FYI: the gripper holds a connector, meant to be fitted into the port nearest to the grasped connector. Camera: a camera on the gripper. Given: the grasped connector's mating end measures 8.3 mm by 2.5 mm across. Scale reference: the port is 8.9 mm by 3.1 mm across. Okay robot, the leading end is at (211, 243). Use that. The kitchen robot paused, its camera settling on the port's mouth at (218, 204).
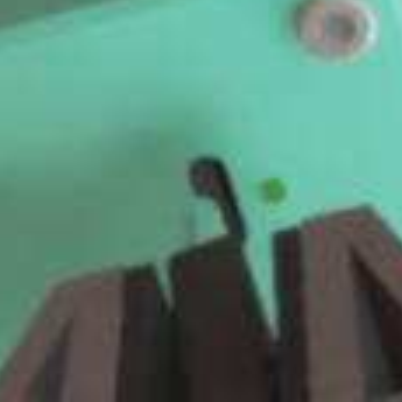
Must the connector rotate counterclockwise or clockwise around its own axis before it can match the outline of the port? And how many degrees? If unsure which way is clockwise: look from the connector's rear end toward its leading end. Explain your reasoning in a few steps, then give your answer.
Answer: Across its leading end, its midline runs from (195, 249) to (228, 237)
Matched to the port, that would run from (195, 249) to (228, 237)
So it's rolled about 0°
Answer: 0°
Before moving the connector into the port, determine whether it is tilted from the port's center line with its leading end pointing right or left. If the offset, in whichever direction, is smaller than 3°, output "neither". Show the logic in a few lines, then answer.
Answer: Leading end at (211, 243)
10 mm back along its center line: (232, 345)
If it were straight, that would be at (211, 351)
The difference has a component of 20.8 px right
At about 15.26 px/mm, that's 20.8 / 15.26 = 1.4 mm
Its rear end leans asin(1.4 / 10) = 8° that way, so its leading end points left
Answer: left
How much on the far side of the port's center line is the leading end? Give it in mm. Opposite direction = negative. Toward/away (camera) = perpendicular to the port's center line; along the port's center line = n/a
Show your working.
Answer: Leading end at (211, 243), port at (218, 204)
Gap along the axis ≈ 6.3 mm
Pushed straight in, it lands at (212, 185)
Its miss has a component of 18.4 px to the near side
Scale that way ≈ 11.13 px/mm
Offset = 18.4 / 11.13 = 1.7 mm
Answer: -1.7
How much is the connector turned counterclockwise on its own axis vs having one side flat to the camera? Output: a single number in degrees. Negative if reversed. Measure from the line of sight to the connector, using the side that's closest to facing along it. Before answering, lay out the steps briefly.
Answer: Across its leading end, its midline runs from (195, 249) to (228, 237)
Square to the camera, that would run from (194, 248) to (228, 239)
So it's rolled about 7° counterclockwise
Answer: +7
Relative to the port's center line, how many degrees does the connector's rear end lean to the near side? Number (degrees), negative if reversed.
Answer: +2
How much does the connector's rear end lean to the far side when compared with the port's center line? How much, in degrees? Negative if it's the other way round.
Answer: -2
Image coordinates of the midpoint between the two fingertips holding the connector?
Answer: (249, 349)
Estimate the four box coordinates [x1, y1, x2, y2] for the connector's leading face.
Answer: [183, 195, 239, 291]
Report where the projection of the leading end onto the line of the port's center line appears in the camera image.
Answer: (218, 263)
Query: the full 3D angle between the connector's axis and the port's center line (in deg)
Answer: 8°
